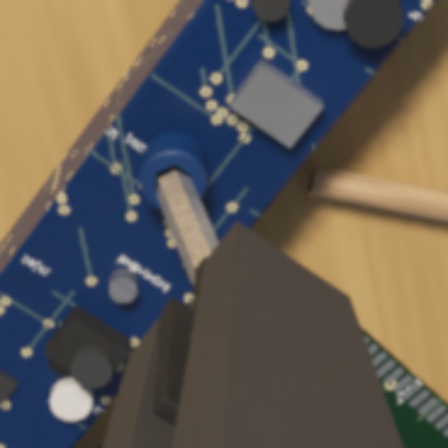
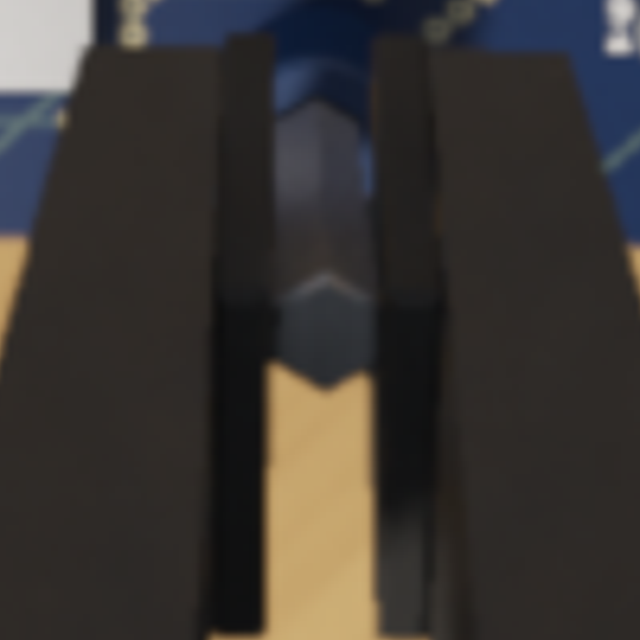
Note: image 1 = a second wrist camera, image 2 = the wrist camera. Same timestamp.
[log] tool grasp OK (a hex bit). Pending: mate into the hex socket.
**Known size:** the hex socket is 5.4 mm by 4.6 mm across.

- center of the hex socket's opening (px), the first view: (173, 183)
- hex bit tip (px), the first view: (173, 185)
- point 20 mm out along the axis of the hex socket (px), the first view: (169, 246)
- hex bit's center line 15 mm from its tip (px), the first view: (199, 249)
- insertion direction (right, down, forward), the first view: [-0.01, -0.44, 0.90]
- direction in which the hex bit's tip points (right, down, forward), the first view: [-0.25, -0.58, 0.78]
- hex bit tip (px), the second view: (315, 146)
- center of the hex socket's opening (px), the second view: (315, 139)
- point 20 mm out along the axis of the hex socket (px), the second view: (316, 321)
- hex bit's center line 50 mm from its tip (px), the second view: (326, 331)
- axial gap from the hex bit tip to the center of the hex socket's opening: 1 mm
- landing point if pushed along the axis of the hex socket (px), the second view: (315, 139)
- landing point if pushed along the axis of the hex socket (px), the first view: (173, 183)
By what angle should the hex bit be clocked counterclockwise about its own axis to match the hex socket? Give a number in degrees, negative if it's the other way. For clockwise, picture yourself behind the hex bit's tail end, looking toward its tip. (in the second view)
0
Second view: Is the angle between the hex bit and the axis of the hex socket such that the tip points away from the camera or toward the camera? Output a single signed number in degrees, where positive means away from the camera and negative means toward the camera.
17
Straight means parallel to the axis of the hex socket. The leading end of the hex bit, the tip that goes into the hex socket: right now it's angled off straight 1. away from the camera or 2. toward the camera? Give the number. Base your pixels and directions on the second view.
1
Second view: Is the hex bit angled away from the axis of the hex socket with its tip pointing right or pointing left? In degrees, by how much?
0°
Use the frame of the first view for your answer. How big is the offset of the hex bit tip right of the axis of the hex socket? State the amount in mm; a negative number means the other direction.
0
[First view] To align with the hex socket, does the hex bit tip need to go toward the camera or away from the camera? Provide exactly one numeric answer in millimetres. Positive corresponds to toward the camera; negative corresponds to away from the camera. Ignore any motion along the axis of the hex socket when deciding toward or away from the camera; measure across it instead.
0
